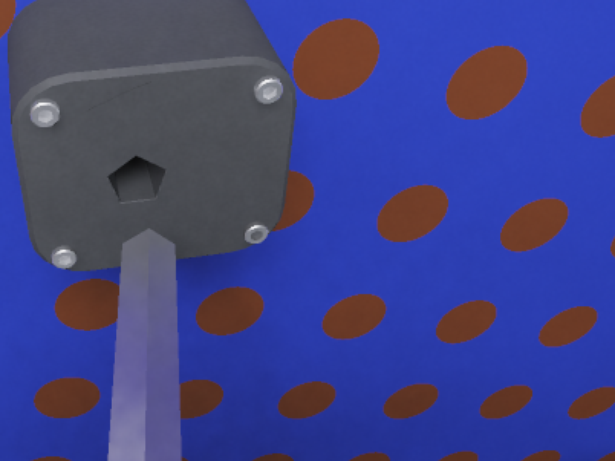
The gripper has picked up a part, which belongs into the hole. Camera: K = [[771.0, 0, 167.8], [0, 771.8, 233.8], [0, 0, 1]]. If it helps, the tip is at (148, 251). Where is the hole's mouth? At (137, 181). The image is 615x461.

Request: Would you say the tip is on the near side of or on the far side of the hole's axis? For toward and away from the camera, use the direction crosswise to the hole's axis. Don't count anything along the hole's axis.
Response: far side
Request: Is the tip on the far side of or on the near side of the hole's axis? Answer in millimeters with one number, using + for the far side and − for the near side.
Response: 4
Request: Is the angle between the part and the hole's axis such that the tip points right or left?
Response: right
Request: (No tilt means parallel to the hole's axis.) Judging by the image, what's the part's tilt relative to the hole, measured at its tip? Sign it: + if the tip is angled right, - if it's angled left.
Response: 8°
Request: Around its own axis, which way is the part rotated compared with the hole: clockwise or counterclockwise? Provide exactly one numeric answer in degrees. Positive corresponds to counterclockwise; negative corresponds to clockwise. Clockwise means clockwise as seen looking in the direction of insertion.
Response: -3
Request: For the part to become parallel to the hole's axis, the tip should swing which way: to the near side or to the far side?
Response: near side
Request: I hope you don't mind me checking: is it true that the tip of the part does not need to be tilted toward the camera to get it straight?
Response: No
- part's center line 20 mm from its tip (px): (147, 336)
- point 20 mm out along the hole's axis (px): (157, 263)
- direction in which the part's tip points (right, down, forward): [-0.01, -0.57, 0.82]
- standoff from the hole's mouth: 12 mm
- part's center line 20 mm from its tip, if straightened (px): (171, 347)
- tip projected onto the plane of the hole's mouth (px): (137, 202)
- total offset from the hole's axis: 4 mm
